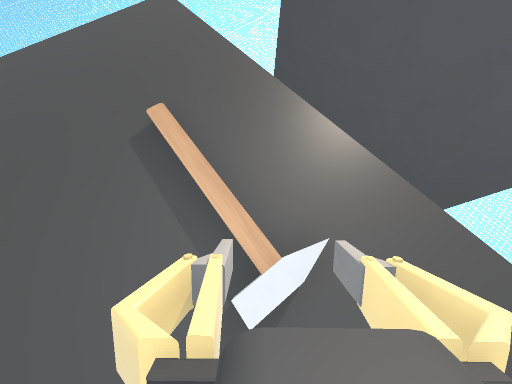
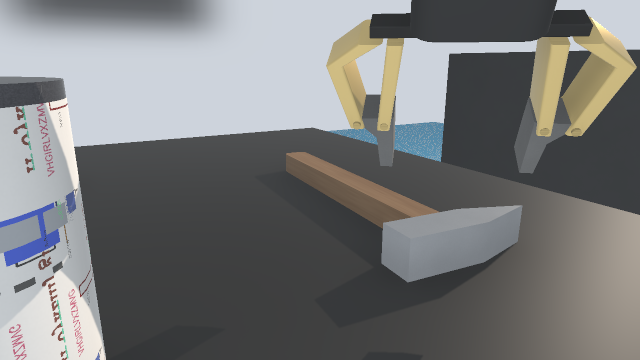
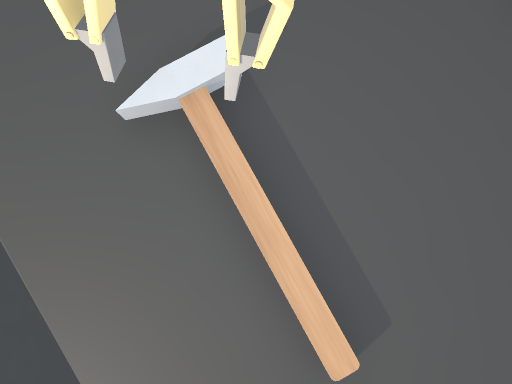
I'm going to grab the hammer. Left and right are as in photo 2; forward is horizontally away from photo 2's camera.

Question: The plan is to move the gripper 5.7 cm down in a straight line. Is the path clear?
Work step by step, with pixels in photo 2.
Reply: Path of the gripper's tip: (453, 156) to (446, 242)
Height above the table: 5.9 cm to 0.3 cm
After 3.6 cm, a finger hits the hammer at (509, 212).
Answer: No.
